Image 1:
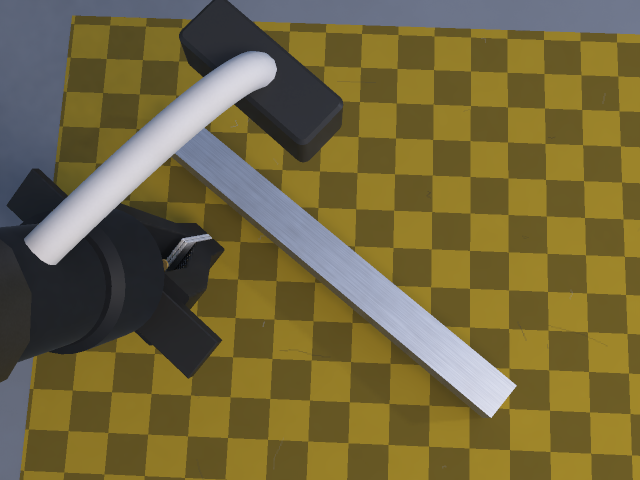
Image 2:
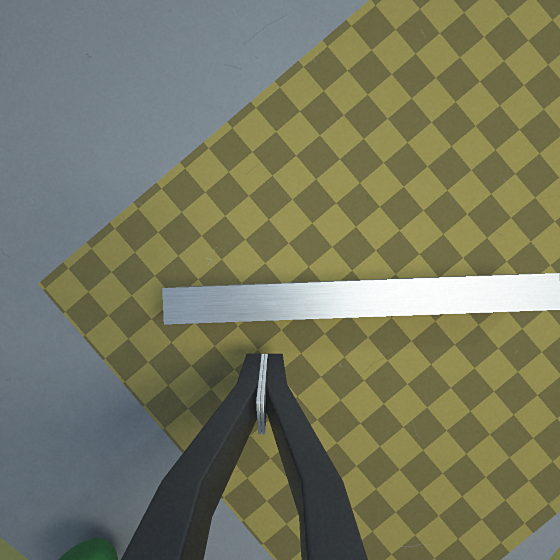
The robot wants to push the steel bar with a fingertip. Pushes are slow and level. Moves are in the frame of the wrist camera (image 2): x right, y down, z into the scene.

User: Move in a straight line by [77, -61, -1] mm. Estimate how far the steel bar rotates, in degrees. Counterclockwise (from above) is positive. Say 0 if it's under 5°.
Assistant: 0

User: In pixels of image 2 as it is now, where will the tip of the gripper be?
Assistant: [387, 272]

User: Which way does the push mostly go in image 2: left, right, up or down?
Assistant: right
